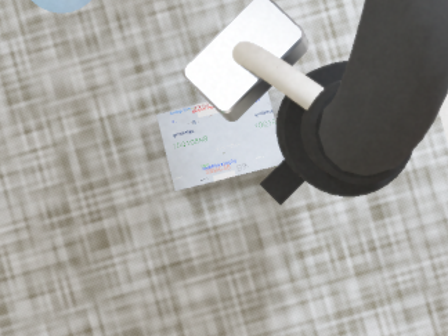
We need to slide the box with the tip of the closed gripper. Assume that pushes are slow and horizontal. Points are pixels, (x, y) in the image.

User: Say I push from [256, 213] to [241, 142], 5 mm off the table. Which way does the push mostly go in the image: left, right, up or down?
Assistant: up

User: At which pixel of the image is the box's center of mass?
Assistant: [222, 139]

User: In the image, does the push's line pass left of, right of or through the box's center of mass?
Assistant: Right of it

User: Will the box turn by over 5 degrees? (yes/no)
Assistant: yes
